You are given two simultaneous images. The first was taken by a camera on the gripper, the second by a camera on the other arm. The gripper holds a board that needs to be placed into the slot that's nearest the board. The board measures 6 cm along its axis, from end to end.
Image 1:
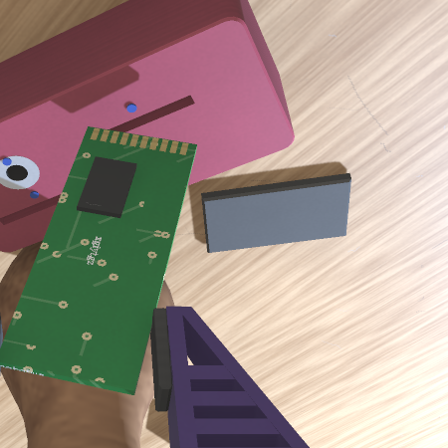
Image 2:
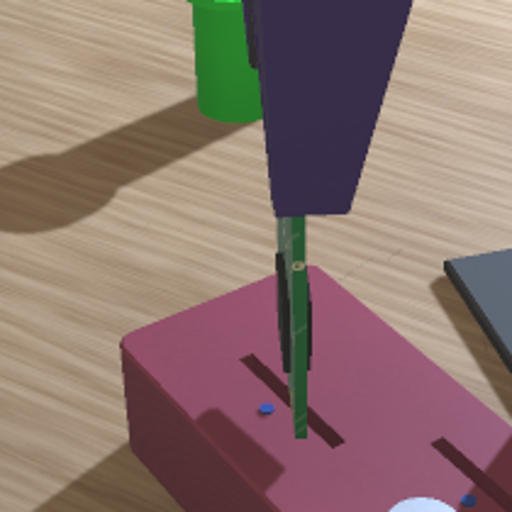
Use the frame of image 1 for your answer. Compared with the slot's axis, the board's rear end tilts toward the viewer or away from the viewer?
Toward

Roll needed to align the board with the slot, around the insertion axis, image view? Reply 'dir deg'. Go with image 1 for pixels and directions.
ccw 29

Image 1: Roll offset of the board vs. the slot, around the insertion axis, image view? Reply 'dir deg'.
cw 29

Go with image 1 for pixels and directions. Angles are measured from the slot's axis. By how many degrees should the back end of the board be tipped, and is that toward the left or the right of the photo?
14°, toward the right.
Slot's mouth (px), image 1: [140, 121]
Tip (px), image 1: [141, 137]
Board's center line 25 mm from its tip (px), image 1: [114, 222]
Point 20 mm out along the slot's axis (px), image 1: [145, 190]
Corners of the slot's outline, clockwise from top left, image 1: [87, 138], [190, 94], [195, 103], [93, 145]
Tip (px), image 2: [292, 372]
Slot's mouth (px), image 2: [290, 399]
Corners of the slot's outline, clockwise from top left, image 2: [238, 359], [252, 353], [346, 441], [332, 448]
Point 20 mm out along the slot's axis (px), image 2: [290, 283]
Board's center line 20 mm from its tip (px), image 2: [291, 279]
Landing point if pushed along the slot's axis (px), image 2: [292, 398]
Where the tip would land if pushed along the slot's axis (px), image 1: [140, 122]

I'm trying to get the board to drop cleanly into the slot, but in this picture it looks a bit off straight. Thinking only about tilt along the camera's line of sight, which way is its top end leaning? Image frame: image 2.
Toward the camera

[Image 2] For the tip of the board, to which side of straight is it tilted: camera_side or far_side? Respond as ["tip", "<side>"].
["tip", "far_side"]
